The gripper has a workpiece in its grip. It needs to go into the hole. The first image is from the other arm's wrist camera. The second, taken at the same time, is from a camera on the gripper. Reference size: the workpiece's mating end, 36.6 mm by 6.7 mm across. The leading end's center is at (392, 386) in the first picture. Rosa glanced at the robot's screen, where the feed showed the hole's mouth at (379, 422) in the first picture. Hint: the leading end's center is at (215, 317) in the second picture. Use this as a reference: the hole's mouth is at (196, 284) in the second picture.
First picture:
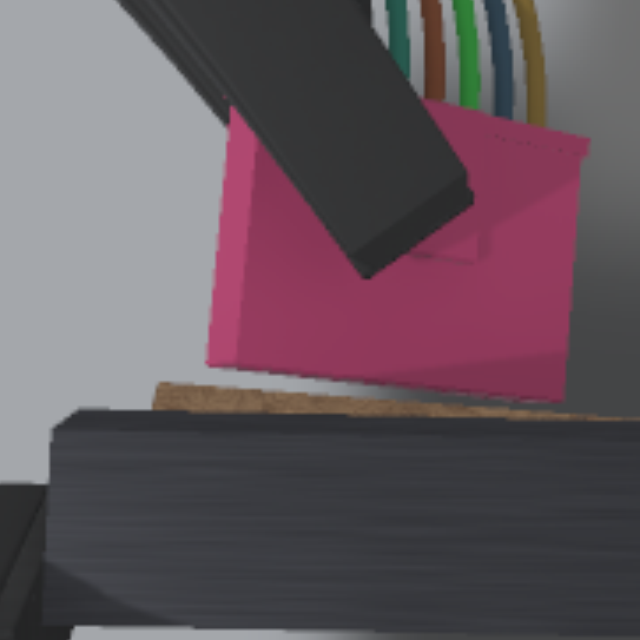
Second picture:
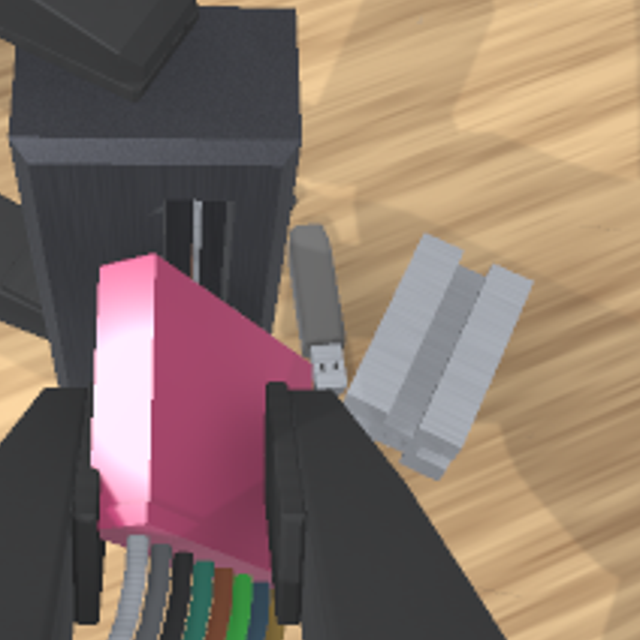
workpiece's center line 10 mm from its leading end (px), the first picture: (400, 284)
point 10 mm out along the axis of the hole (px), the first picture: (381, 318)
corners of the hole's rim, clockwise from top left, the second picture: (163, 200), (234, 200), (222, 351), (165, 350)
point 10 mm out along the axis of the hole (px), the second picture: (196, 365)
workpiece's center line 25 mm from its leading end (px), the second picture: (214, 539)
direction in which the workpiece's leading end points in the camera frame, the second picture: [0.00, -0.90, 0.43]
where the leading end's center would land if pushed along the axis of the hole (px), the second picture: (214, 288)
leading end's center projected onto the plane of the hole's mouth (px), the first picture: (391, 423)

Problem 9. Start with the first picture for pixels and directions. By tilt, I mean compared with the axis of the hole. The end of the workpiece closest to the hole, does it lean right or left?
It leans left.

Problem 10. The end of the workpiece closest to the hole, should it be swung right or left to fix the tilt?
It should be swung right.

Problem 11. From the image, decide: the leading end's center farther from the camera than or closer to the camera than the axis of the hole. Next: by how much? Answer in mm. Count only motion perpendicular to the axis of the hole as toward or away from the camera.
farther, 2.1 mm

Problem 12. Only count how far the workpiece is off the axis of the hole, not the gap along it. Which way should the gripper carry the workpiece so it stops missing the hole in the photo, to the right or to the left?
It should carry it to the left.

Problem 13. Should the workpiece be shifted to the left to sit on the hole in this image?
Yes

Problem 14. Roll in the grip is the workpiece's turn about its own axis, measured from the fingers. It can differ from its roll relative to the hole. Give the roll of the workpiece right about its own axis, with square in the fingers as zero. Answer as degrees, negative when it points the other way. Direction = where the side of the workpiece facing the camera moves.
31

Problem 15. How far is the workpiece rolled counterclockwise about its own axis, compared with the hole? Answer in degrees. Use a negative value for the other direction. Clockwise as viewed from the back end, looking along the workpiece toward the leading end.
31

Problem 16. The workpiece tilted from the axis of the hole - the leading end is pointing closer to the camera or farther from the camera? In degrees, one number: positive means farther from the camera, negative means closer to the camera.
0
